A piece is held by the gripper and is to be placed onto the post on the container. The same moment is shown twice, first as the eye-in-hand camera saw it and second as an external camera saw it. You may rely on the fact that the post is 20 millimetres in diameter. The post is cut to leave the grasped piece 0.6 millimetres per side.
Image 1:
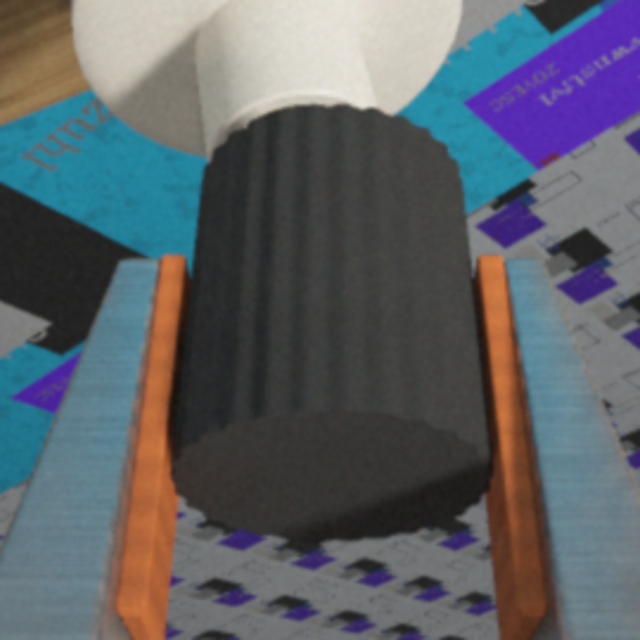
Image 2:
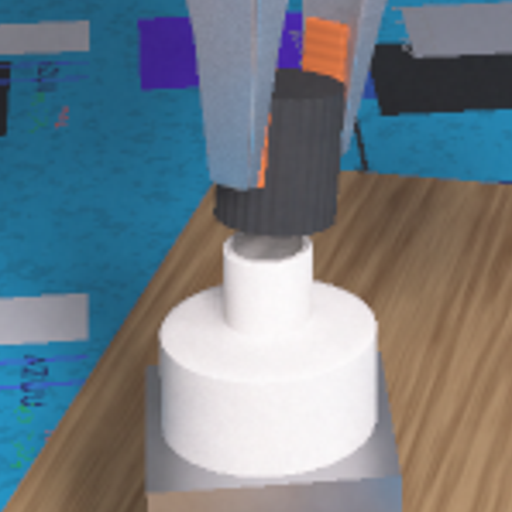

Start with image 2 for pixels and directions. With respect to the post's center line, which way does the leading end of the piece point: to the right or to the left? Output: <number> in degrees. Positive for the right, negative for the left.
-5

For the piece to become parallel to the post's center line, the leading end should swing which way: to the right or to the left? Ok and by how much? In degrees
5° right

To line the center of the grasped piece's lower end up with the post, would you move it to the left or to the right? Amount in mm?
1.6 mm left

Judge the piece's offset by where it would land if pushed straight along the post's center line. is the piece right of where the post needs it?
yes

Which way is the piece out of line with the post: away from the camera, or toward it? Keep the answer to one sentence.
It is out of line toward the camera.

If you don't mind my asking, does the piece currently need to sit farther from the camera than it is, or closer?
farther

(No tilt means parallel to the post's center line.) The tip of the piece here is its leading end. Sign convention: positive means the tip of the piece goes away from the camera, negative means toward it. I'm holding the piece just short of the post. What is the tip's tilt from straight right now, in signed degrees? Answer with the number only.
-9

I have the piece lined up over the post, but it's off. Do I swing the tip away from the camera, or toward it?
Away from the camera.
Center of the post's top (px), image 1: [298, 155]
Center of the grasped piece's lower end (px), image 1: [331, 192]
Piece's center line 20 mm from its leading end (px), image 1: [331, 365]
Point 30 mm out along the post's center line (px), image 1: [346, 396]
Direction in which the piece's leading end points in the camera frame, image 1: [0.00, -0.75, 0.66]
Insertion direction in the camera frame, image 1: [-0.17, -0.73, 0.66]
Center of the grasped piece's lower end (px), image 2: [274, 217]
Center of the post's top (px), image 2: [267, 244]
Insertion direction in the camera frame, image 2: [-0.03, 0.96, 0.29]
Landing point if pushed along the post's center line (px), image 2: [275, 252]
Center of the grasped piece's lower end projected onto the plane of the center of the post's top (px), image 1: [318, 131]
